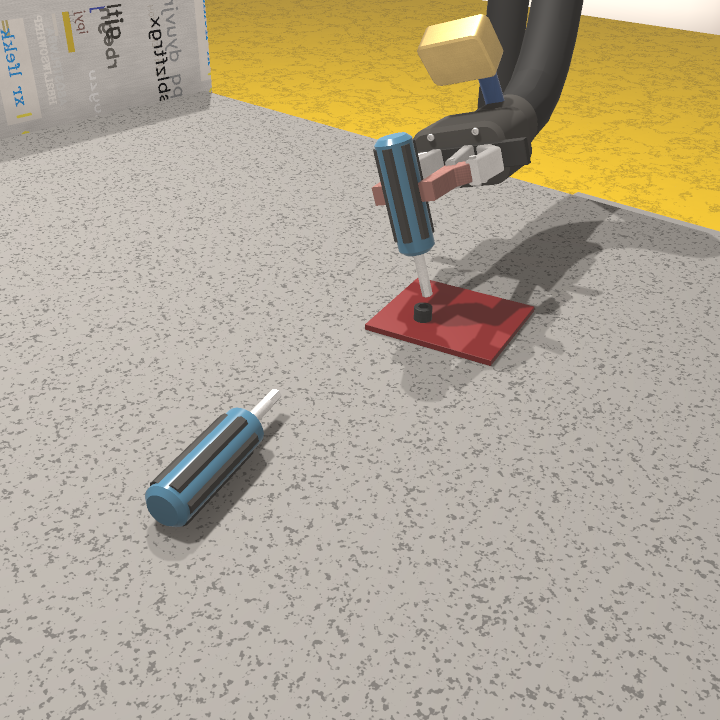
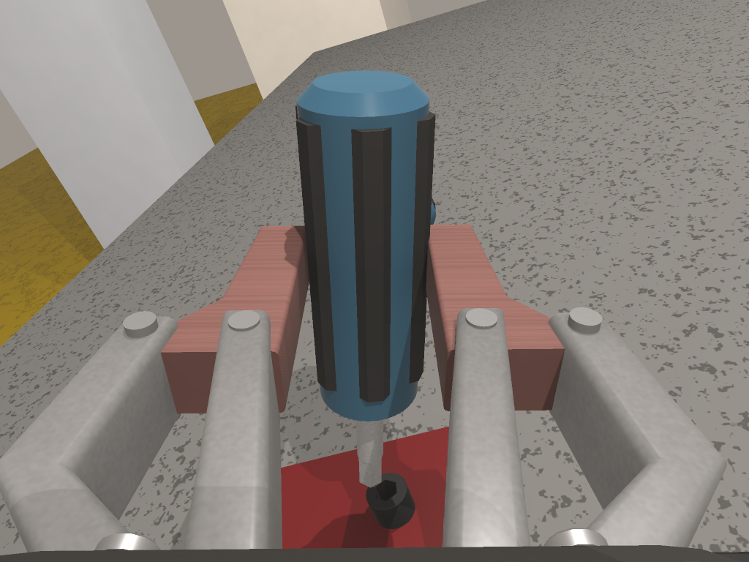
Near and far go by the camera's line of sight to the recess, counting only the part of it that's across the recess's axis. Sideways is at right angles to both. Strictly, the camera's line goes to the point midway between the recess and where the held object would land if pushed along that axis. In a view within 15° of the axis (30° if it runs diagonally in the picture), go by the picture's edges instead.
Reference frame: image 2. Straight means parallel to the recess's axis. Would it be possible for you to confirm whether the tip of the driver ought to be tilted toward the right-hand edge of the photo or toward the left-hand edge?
It ought to be tilted toward the right-hand edge.
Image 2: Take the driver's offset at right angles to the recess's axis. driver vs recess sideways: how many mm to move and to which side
2.3 mm, right
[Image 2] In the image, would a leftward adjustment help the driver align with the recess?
No
